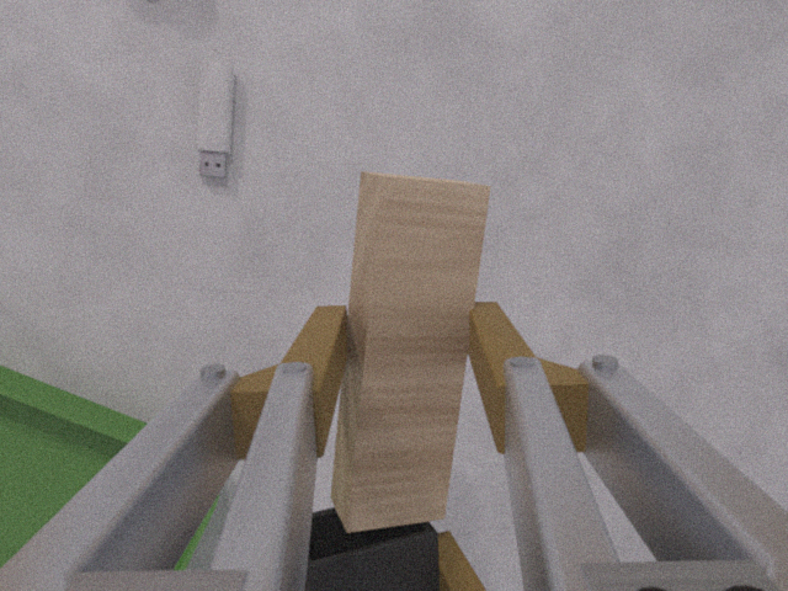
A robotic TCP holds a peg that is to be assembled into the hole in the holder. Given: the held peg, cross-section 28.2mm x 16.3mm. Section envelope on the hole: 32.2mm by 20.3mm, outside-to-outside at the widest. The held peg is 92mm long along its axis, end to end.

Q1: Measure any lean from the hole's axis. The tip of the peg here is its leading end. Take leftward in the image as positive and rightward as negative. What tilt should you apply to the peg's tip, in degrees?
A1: -8°
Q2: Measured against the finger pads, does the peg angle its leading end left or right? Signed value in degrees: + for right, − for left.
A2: -8
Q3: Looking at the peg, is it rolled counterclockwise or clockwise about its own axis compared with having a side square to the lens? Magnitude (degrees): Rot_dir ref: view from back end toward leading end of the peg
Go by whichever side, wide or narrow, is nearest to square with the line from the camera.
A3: 24 degrees counterclockwise
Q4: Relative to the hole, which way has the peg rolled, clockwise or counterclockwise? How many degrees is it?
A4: 0 degrees
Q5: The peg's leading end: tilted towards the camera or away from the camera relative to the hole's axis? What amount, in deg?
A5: 3 degrees away
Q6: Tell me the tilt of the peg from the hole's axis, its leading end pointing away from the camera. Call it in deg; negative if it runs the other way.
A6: 3
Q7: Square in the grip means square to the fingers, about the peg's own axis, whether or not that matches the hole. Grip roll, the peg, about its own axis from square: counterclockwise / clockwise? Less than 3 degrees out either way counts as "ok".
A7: Counterclockwise
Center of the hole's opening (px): x=359, y=524
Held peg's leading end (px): x=386, y=508
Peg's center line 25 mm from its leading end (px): x=396, y=426
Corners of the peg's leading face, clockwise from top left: x=330, y=498, x=421, y=487, x=444, y=519, x=347, y=532
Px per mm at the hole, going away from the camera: 2.0
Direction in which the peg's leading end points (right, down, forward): [-0.11, 0.97, 0.22]
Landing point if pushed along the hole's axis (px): x=387, y=521
